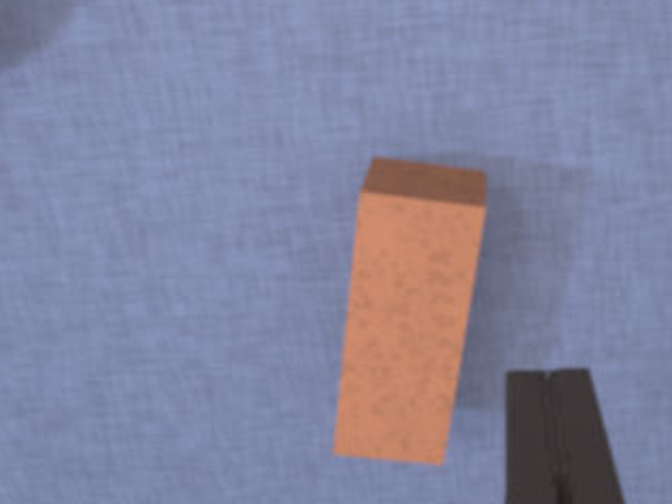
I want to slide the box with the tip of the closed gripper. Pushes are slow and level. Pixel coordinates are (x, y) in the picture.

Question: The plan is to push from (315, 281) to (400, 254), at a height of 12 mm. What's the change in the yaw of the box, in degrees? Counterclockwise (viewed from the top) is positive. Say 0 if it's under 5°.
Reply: -24
